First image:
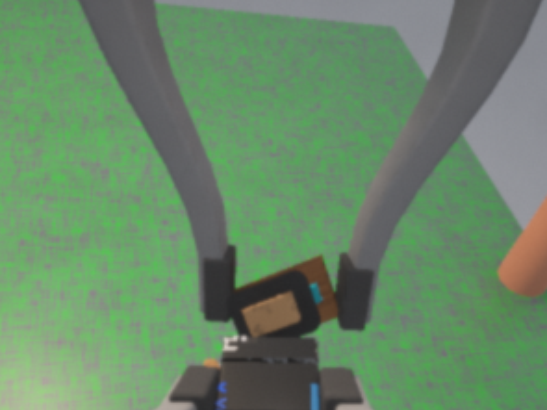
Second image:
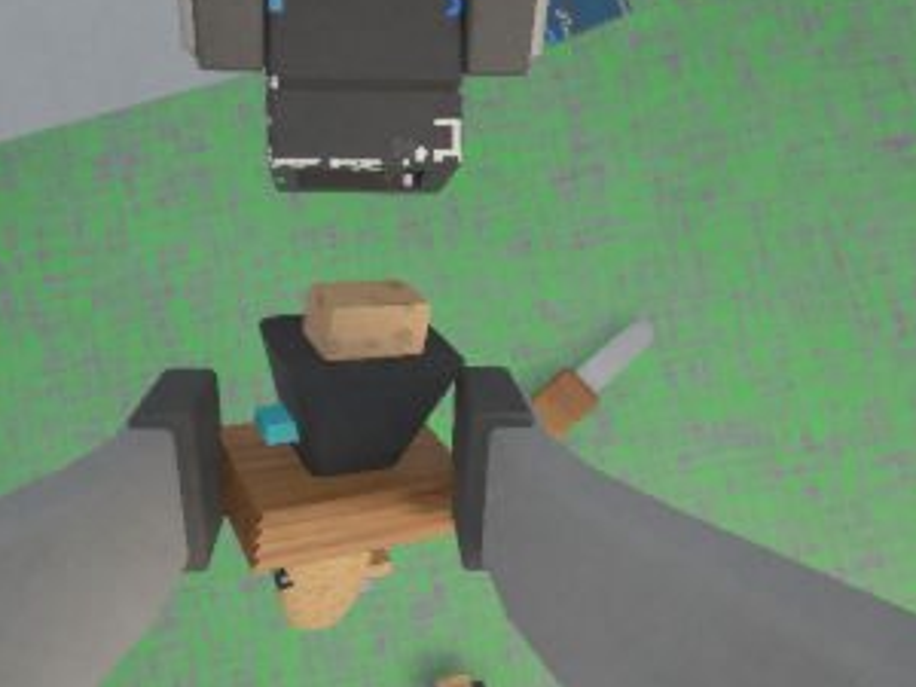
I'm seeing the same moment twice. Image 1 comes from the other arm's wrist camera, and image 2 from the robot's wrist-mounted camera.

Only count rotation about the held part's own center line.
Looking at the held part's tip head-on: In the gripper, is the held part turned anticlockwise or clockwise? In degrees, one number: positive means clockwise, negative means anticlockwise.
-25

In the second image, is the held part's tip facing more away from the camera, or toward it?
toward

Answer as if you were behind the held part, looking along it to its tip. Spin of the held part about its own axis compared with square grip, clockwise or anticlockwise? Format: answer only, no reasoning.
clockwise

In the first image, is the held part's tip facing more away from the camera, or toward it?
toward

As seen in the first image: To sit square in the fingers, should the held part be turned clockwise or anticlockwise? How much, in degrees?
clockwise, 25°
